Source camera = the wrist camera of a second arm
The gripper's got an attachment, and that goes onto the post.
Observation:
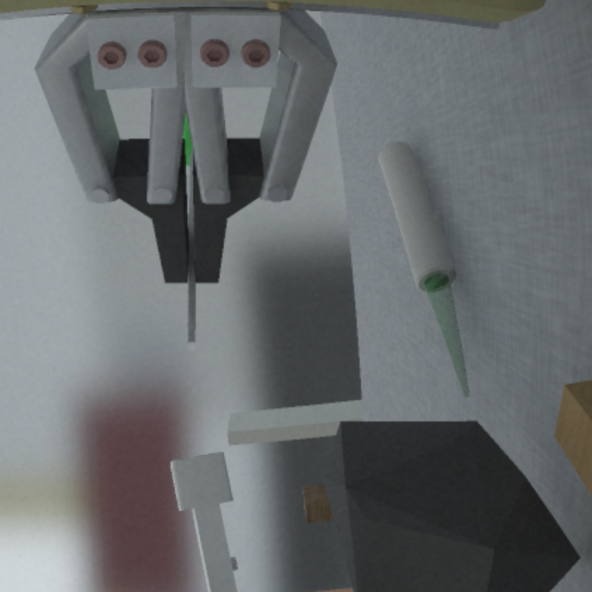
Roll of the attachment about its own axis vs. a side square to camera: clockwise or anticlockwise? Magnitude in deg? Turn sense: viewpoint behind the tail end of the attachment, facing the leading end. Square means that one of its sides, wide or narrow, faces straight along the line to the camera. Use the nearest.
Clockwise, 3 deg
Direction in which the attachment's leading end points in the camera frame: [-0.19, -0.93, 0.31]
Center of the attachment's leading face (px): [195, 458]
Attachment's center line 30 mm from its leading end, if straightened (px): [195, 578]
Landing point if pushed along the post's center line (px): [196, 342]
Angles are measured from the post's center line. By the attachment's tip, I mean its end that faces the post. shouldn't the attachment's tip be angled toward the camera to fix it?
no
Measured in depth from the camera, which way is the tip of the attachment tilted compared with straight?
Toward the camera
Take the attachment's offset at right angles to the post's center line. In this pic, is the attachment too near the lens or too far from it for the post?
Too near
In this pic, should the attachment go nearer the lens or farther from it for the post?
Farther
